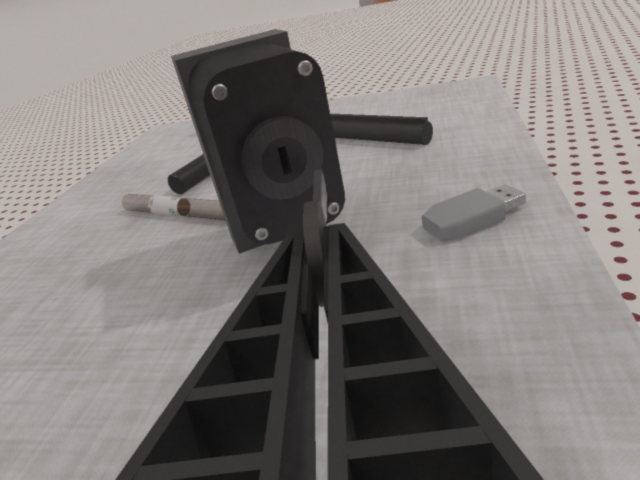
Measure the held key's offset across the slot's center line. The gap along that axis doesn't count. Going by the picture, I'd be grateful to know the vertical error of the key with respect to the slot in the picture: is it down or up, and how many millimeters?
Down, 4.6 mm
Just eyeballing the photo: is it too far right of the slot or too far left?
It's too far right.
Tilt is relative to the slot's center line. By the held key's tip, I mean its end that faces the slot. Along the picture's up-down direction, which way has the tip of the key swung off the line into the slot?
Upward
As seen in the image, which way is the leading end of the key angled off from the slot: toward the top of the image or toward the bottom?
top
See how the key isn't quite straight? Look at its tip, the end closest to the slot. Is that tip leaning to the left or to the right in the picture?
Right
